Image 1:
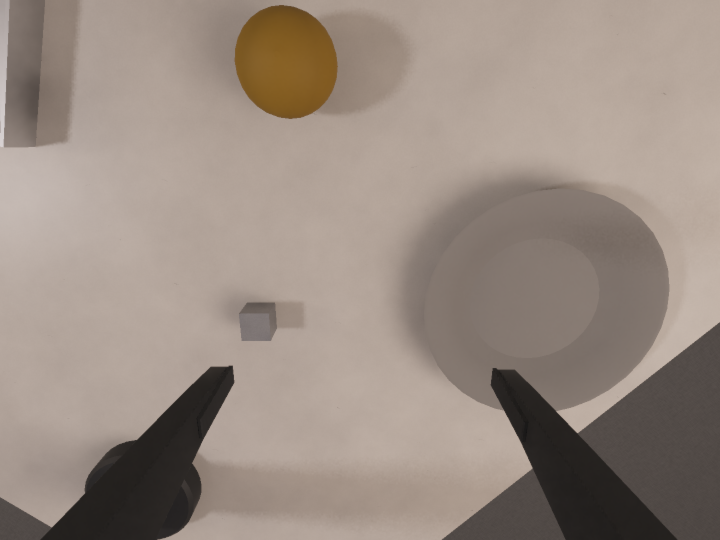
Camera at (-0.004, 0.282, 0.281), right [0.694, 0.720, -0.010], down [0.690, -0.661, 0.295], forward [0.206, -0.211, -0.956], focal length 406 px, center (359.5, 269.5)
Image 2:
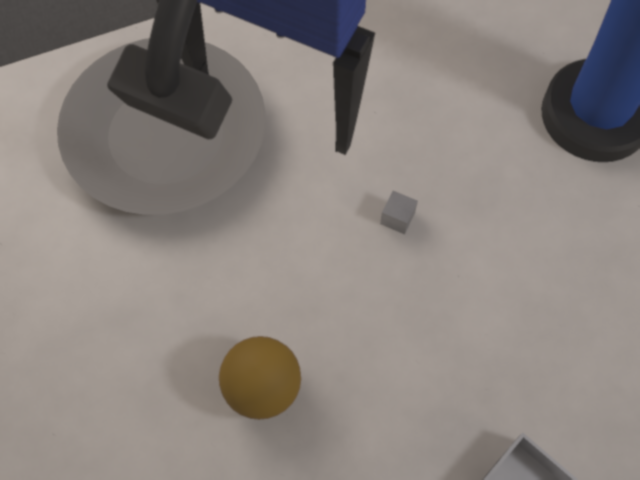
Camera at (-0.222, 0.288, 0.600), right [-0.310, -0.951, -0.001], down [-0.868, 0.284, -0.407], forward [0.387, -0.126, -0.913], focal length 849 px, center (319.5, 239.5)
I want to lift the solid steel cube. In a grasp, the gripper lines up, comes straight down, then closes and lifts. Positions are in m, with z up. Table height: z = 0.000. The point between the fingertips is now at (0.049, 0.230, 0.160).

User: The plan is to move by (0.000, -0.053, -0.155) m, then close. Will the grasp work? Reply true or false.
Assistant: false
